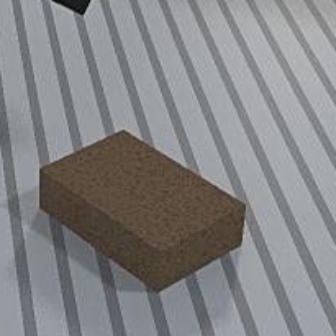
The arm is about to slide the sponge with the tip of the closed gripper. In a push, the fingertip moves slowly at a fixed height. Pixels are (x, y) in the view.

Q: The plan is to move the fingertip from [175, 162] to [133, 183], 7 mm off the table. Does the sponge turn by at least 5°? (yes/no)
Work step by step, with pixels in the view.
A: In the view, it goes mostly left.
The center of mass is at [139, 206]. Projected to the push's height, it's at [139, 214].
The push's line passes above the center of mass.
Pushing left, above the center of mass, turns it counterclockwise.
Answer: yes
